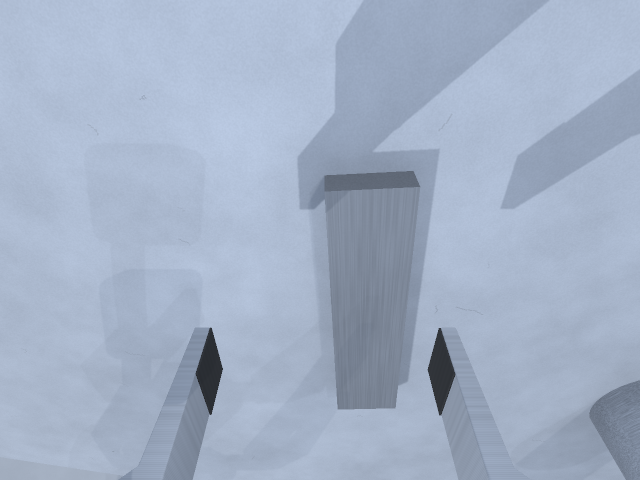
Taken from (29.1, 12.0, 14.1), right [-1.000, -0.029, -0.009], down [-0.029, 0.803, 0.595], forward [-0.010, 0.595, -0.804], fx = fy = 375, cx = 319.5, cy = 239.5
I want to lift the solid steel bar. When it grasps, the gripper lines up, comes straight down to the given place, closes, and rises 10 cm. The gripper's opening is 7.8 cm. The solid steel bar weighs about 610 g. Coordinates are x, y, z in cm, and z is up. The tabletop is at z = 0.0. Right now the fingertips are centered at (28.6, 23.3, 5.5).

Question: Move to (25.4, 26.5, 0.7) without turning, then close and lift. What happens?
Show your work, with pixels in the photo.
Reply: Open fingertips: (310, 312) and (461, 312)
Their height above the table: 0.7 cm
Way in: clear.
The fingers overlap it by 0.7 cm from their tips.
Width at the pads: 3.6 cm
Once gripped, the pads press on it head-on.
Weight: about 610 g
Center of mass: (367, 315), 0.2 cm horizontally from the middle of where it's gripped
The pads can hold that.
Answer: It's held firmly, and lifts cleanly.
